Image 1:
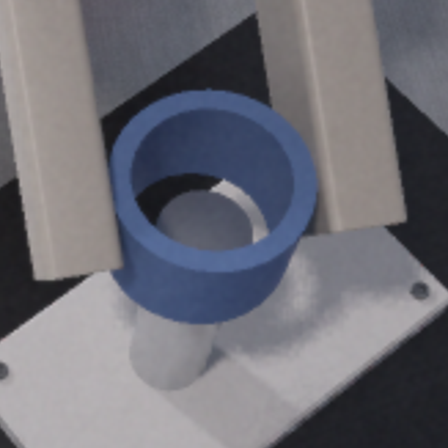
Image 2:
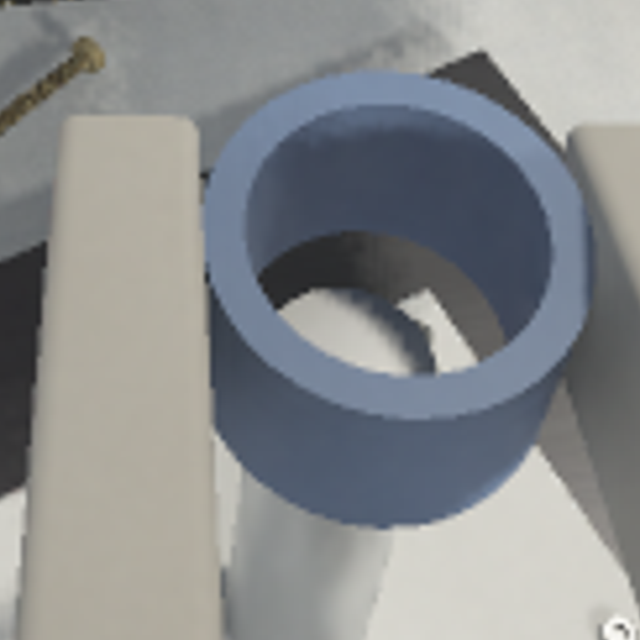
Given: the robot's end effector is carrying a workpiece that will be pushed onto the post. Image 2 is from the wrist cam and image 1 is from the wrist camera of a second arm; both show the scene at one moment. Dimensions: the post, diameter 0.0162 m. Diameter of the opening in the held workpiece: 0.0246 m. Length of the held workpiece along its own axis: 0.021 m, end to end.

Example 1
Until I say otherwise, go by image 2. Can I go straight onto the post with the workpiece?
Yes. It's lined up and straight, so guide it straight on.
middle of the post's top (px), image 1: (204,232)
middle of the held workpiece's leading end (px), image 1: (194,237)
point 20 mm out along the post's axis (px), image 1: (221,175)
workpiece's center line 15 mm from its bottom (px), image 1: (206,195)
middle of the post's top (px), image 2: (346,370)
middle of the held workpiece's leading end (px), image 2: (369,353)
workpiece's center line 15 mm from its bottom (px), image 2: (389,267)
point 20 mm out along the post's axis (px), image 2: (370,254)
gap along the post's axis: 1.0 mm
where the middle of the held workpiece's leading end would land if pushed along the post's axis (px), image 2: (368,359)
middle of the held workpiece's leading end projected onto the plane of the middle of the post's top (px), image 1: (194,240)
